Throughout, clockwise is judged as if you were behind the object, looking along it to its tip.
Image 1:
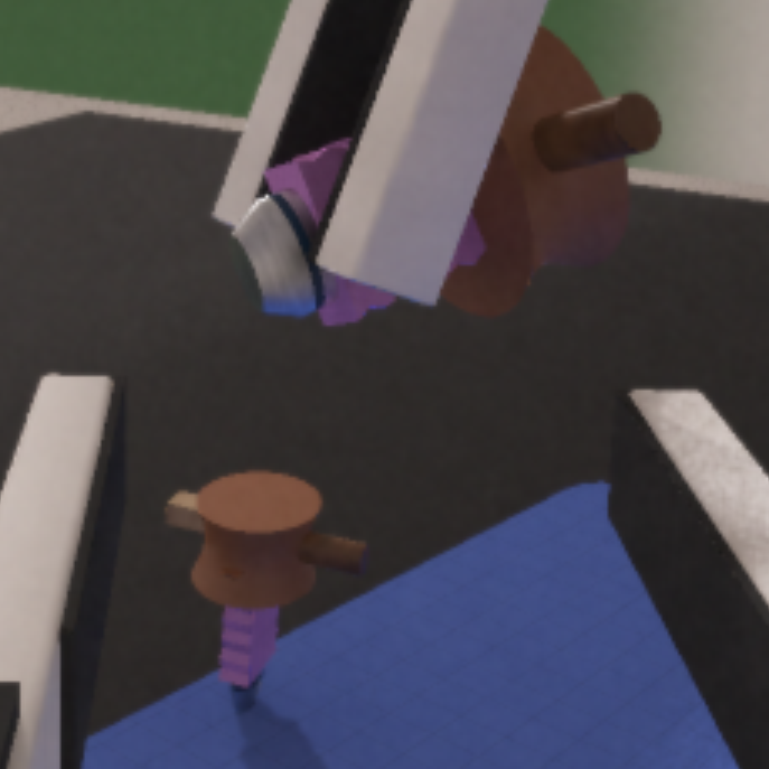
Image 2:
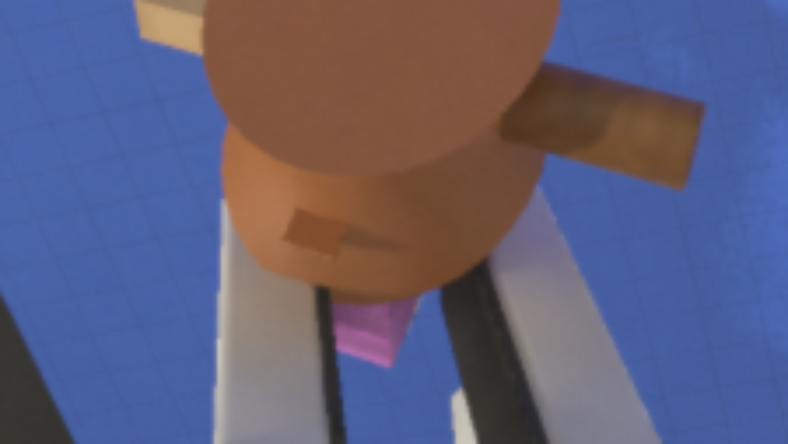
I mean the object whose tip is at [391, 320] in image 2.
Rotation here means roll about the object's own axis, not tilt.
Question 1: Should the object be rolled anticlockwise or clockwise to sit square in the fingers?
Anticlockwise
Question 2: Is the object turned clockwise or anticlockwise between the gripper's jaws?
Clockwise
